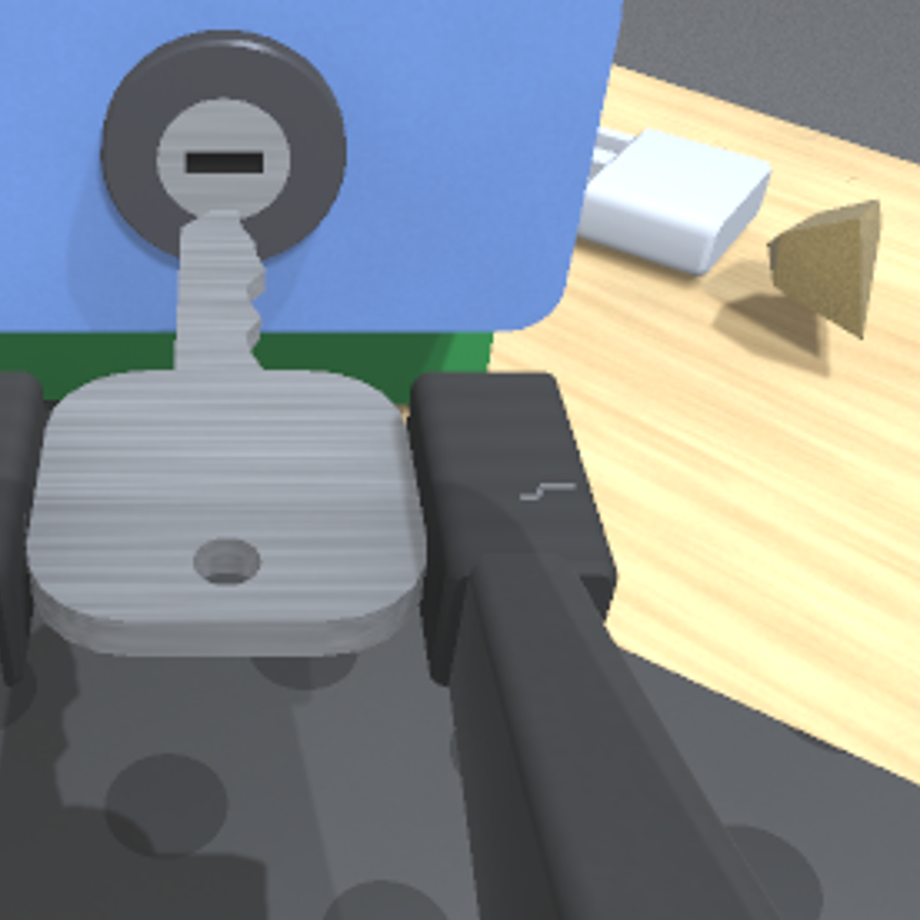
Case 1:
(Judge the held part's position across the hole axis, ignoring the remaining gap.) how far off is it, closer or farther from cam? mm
closer, 5.3 mm

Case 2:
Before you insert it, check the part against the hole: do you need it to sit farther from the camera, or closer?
Farther
